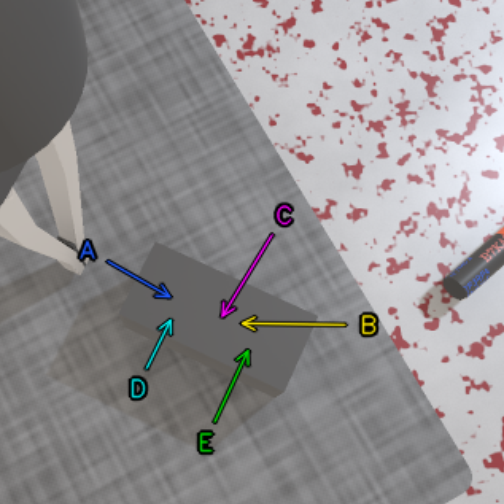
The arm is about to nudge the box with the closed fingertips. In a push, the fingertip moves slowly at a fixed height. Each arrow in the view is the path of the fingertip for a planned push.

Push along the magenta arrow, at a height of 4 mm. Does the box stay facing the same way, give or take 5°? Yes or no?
Yes
